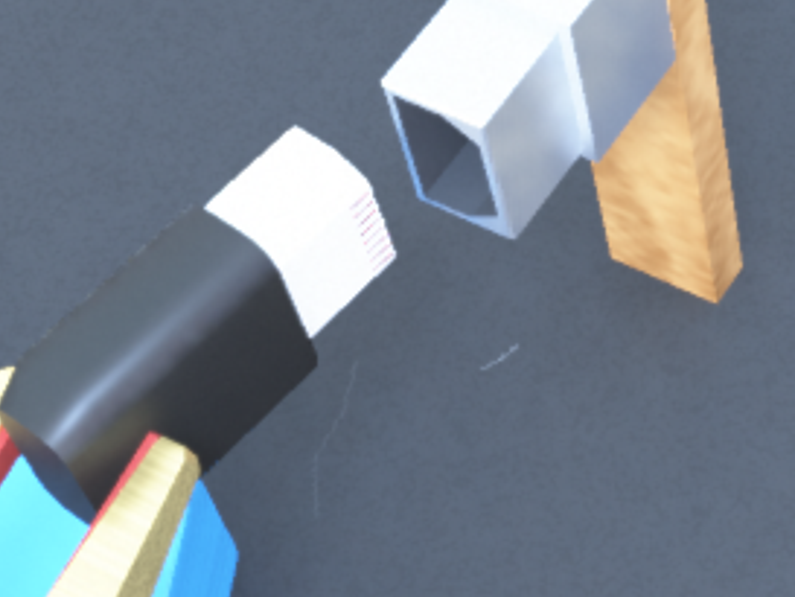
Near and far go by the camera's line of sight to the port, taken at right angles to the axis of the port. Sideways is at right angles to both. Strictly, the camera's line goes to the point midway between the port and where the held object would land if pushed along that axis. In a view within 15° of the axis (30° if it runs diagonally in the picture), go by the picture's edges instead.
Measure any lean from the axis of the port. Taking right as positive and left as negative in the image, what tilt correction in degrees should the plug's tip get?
-7°
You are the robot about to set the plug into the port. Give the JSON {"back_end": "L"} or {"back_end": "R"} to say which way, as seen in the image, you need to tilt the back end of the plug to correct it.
{"back_end": "R"}
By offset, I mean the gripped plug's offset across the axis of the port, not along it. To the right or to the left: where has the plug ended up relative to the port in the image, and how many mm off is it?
To the left, 7 mm
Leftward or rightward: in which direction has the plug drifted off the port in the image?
Leftward
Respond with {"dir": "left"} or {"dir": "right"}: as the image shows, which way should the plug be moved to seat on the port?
{"dir": "right"}
